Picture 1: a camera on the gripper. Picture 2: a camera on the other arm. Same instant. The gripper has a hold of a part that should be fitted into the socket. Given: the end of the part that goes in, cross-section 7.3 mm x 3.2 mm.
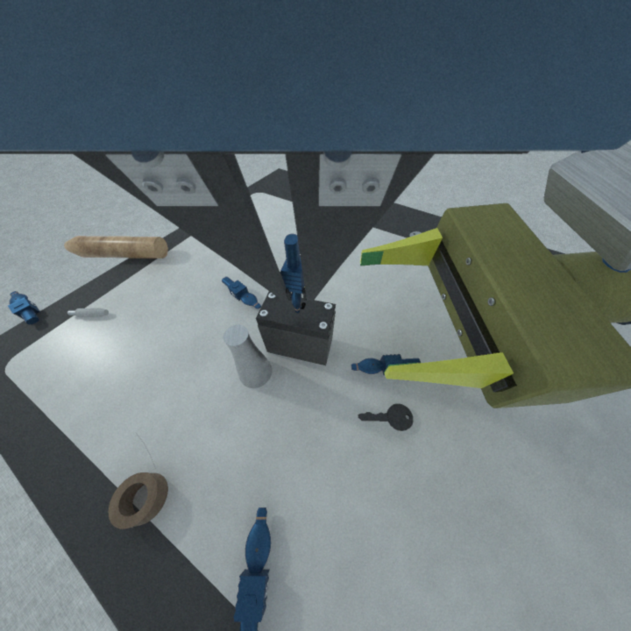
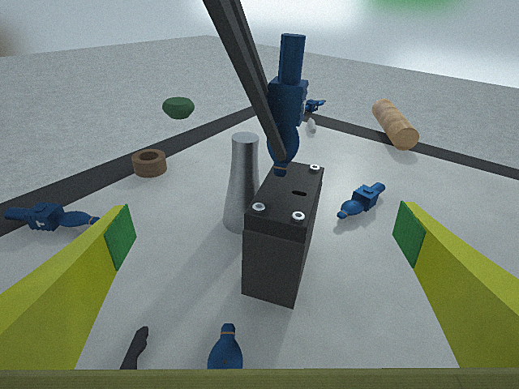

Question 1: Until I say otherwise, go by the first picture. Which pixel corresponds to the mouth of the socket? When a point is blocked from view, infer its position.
(303, 305)
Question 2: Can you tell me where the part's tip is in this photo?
(298, 310)
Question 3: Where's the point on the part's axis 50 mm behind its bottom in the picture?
(293, 261)
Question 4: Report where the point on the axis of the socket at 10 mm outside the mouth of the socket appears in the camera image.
(302, 298)
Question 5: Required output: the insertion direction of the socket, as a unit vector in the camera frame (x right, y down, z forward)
[0.00, 0.59, 0.81]
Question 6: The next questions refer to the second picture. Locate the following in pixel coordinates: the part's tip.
(279, 175)
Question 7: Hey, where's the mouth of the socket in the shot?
(299, 193)
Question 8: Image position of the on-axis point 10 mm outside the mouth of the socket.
(301, 177)
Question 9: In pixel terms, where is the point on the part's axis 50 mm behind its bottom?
(289, 77)
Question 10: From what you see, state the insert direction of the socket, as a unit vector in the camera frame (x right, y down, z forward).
[-0.05, 0.82, 0.57]
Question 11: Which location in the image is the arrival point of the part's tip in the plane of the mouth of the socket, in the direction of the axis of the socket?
(278, 188)
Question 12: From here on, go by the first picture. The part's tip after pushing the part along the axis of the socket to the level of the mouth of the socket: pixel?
(298, 316)
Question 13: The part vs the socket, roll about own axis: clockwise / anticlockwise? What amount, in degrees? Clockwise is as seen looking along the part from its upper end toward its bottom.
Unclear from this view: somewhere between 13° clockwise and 15° anticlockwise. A closer look or another angle would help.
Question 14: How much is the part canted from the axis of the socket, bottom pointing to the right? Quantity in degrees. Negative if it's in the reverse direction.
0
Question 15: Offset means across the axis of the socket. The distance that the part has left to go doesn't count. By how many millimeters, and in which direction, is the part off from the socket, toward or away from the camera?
11.0 mm toward the camera
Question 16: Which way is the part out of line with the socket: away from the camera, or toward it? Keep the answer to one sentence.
It is out of line toward the camera.
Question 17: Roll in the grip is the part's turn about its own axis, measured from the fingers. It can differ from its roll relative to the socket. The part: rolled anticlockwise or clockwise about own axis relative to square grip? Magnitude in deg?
Can't tell exactly from this view: probably between 26° clockwise and 2° anticlockwise. A closer look or another angle would help.
